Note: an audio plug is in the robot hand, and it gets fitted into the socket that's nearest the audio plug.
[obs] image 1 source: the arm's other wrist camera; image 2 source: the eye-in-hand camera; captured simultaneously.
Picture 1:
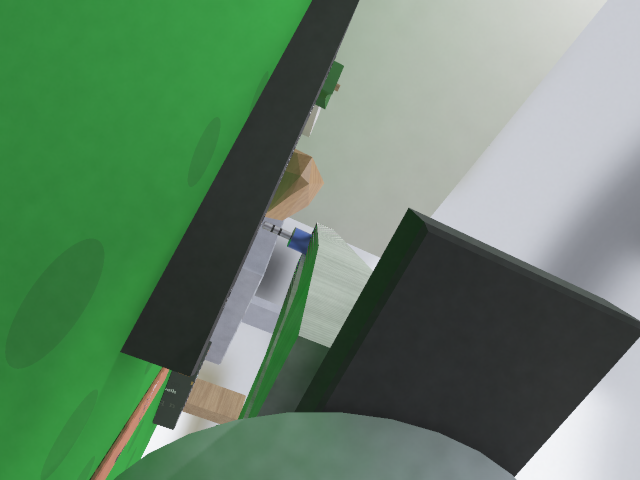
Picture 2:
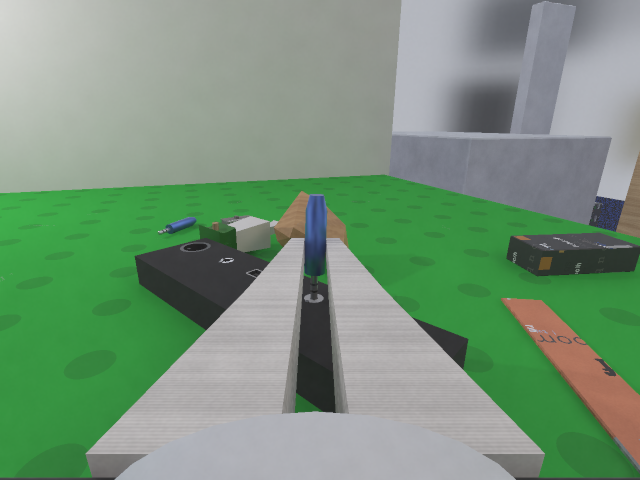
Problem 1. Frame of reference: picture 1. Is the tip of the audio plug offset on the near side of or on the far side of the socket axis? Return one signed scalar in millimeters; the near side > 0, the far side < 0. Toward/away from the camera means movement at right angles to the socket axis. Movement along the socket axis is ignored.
2.7

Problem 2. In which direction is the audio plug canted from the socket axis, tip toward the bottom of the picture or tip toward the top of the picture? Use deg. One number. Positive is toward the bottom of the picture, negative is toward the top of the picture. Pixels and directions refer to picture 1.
-1

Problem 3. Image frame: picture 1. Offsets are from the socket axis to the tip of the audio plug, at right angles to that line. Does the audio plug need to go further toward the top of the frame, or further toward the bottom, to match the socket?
Further toward the top

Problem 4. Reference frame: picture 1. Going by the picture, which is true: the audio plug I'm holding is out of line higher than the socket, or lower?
lower
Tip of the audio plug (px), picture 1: (263, 224)
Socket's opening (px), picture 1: (261, 221)
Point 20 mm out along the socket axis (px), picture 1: (302, 239)
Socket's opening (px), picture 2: (313, 298)
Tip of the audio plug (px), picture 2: (313, 299)
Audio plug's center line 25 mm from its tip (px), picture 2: (315, 250)
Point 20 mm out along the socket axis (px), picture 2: (314, 260)
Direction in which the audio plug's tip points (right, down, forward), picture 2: [-0.03, 0.96, 0.29]
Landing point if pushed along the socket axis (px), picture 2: (313, 300)
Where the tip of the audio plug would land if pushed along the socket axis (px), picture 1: (261, 223)

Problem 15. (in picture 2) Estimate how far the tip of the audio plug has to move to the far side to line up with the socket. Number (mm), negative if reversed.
2.8

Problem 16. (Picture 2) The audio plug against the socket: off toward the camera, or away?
toward the camera
